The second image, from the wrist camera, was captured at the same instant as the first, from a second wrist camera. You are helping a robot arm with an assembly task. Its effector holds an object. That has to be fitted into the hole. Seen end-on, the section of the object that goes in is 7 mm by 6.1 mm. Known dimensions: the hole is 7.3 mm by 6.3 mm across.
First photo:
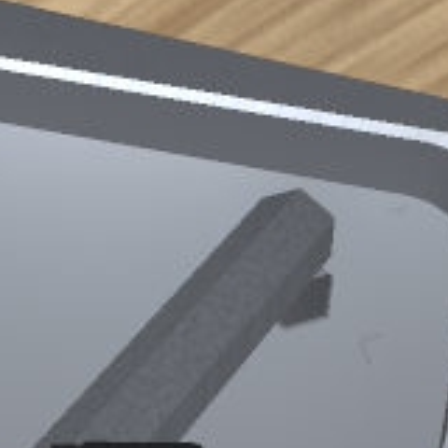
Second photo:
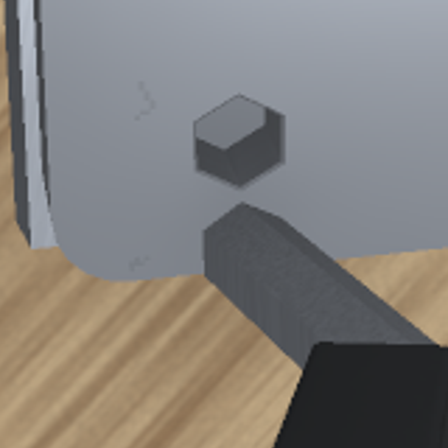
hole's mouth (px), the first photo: (289, 289)
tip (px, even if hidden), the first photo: (298, 224)
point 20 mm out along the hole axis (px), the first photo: (236, 416)
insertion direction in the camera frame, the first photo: [0.33, -0.42, 0.85]
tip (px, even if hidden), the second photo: (241, 244)
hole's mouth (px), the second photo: (239, 143)
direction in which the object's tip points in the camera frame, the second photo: [-0.52, -0.20, 0.83]
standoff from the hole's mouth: 2.3 mm
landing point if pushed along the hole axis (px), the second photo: (236, 233)
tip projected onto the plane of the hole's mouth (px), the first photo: (304, 211)

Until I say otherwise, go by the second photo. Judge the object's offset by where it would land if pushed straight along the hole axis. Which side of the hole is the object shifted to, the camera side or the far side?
The far side, 6.7 mm.

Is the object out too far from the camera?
Yes

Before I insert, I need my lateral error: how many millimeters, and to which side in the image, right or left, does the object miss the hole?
2.8 mm, left

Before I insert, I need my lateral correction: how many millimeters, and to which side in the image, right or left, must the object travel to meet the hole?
2.8 mm, right

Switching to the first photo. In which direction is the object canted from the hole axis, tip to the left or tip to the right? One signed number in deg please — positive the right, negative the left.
10
